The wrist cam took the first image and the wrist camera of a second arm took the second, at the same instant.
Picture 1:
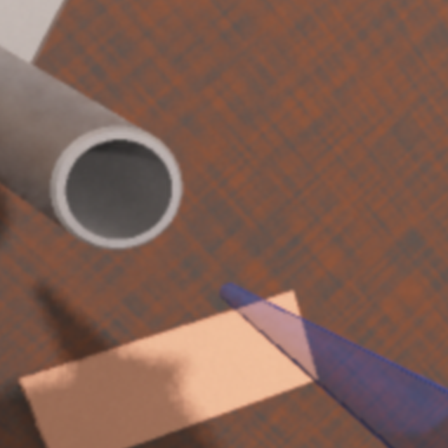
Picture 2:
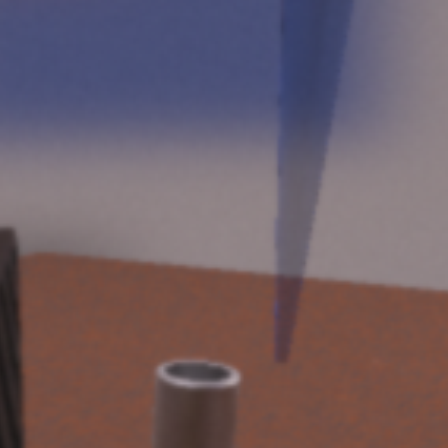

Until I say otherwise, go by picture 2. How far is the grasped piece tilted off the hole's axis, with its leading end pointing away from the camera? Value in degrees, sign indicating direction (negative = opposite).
0
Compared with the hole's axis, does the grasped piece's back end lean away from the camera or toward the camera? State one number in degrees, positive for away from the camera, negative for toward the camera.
0
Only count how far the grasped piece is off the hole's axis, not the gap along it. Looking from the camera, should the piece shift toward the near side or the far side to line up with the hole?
Far side
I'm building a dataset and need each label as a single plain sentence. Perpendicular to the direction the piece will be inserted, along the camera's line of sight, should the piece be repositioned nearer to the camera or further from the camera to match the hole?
It should be repositioned further from the camera.
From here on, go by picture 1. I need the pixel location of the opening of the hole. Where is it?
(120, 190)
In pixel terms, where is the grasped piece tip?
(228, 291)
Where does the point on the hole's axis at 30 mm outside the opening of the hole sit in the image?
(262, 282)
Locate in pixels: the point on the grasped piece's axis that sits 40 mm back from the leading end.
(430, 427)
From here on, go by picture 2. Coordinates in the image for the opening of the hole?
(198, 371)
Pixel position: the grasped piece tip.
(280, 361)
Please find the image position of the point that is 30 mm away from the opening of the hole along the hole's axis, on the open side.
(212, 172)
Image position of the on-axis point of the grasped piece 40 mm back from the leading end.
(309, 72)
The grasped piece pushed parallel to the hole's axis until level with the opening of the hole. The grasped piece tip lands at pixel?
(277, 390)
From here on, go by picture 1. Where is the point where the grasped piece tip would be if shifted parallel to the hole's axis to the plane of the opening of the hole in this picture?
(208, 278)
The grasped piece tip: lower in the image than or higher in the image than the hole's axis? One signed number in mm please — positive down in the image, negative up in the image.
12.5
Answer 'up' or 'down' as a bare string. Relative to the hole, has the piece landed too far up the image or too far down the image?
down
